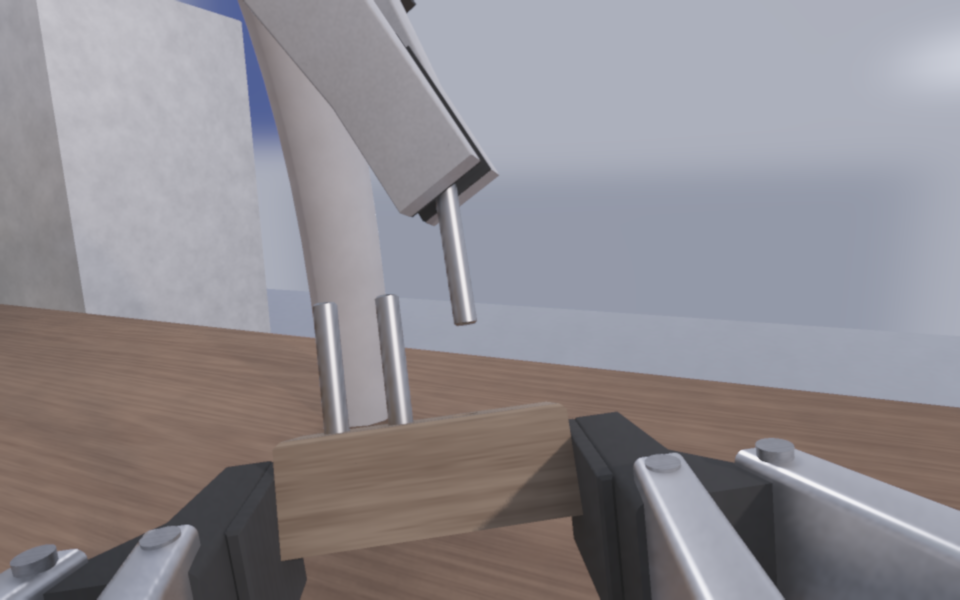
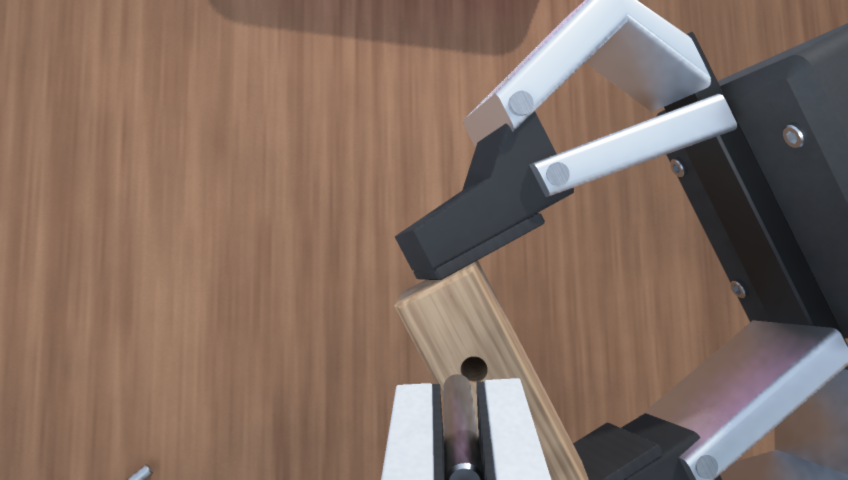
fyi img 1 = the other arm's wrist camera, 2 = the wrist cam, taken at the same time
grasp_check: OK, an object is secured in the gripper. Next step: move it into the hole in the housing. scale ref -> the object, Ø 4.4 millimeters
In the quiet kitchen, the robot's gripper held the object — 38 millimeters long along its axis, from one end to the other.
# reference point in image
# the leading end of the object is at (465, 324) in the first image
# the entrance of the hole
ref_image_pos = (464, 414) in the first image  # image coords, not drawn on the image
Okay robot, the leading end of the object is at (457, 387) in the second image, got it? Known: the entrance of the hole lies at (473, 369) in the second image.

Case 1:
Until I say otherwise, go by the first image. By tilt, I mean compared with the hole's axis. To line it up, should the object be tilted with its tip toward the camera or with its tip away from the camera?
Tilt it 2° with its tip toward the camera.

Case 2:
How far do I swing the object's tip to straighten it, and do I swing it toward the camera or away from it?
2°, toward the camera

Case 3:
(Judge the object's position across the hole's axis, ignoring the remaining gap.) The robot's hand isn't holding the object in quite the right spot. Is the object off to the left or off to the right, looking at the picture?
It's off to the right.

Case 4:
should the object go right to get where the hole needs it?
no

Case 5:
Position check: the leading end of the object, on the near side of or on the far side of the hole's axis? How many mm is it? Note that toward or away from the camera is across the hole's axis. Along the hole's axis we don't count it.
far side, 2 mm
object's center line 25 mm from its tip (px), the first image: (446, 196)
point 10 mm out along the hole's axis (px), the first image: (456, 359)
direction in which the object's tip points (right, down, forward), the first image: [0.15, 0.98, -0.11]
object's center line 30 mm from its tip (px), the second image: (462, 457)
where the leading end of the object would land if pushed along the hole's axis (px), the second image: (459, 361)
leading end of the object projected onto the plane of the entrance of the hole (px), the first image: (477, 412)
